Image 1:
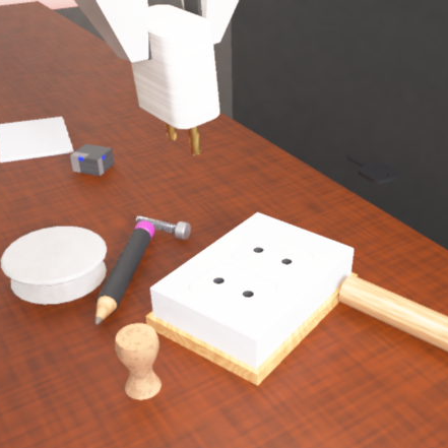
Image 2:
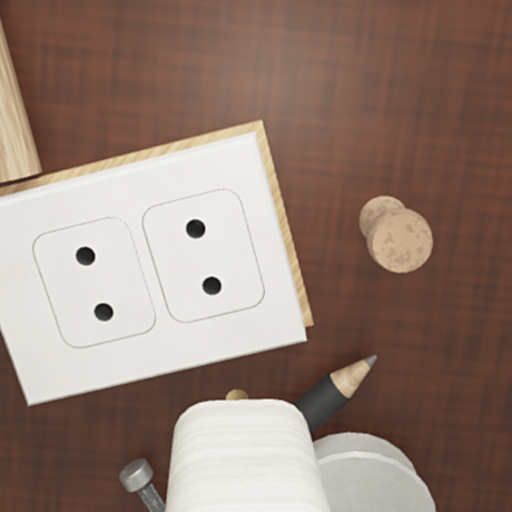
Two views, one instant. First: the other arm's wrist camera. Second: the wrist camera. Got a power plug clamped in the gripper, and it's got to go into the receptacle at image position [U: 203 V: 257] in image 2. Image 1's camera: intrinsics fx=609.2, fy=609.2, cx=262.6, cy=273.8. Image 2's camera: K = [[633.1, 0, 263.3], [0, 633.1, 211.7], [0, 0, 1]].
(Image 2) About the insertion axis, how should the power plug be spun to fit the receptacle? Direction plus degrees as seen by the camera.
CCW 15°
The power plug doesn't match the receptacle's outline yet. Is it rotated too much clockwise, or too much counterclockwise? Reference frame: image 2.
It's rotated too much clockwise.
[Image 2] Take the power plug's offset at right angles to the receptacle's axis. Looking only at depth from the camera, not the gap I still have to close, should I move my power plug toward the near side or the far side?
Toward the near side.
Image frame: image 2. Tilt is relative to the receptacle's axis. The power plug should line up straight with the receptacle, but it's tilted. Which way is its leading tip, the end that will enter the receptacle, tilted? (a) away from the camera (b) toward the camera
a
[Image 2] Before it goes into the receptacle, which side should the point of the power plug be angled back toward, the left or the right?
It should be angled back toward the right.
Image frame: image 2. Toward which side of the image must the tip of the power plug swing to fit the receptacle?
Right
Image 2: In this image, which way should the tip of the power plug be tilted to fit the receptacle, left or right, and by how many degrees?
Right, 5 degrees
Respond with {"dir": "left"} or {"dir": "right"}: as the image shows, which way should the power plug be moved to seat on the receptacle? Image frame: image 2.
{"dir": "left"}
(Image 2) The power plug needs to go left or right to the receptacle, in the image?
Left
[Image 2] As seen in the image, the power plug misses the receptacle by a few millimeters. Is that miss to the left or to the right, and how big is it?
To the right, 17.0 mm
